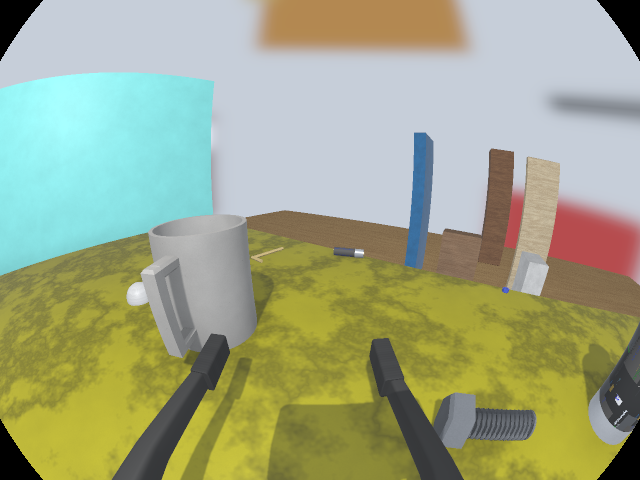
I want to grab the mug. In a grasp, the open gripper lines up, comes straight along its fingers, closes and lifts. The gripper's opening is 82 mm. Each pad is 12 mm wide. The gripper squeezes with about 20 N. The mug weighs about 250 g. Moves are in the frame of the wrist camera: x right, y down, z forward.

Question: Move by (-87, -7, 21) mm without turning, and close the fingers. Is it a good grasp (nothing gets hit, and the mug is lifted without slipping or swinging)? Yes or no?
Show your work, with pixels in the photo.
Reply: Open fingertips: (142, 307) and (232, 321)
Their height above the table: 42 mm
Way in: clear.
The fingers overlap it by 22 mm from their tips.
Width at the pads: 11 mm
Once gripped, the pads press on it head-on.
Weight: about 250 g
Center of mass: (203, 288)
The pads can hold that.
Answer: Yes
